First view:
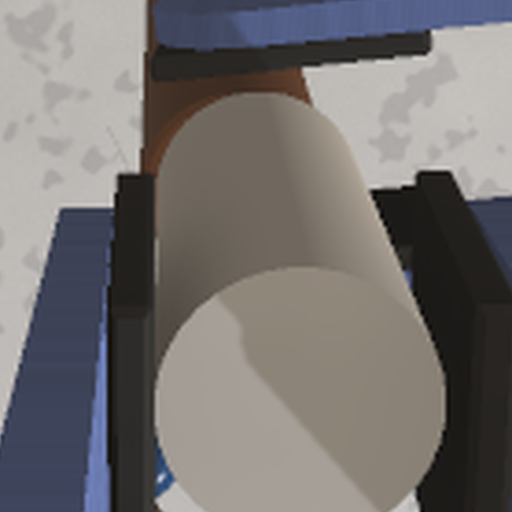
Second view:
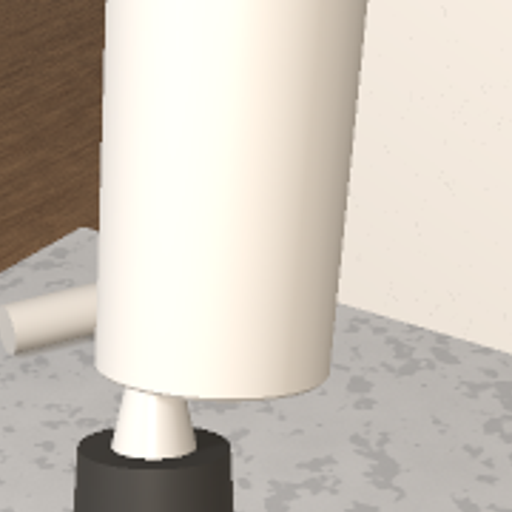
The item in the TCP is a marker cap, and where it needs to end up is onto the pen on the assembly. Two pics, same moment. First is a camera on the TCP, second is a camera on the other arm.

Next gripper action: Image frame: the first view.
Swing the marker cap's rear end 2° away from the camera, pivoting on its leading end. Move the marker cap 0.0017 m left and 0.0037 m away from the camera. Then slide it straight on.
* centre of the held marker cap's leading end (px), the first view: (258, 192)
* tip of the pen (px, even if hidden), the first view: (242, 238)
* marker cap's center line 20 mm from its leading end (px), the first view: (272, 265)
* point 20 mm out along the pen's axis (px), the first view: (254, 328)
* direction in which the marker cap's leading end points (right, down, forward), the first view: [0.00, -0.28, 0.96]
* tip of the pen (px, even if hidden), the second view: (154, 372)
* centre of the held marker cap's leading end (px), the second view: (211, 370)
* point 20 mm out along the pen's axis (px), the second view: (156, 62)
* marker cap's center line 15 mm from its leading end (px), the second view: (226, 139)
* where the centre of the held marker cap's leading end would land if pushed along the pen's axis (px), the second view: (211, 377)
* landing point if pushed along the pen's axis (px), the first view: (257, 190)
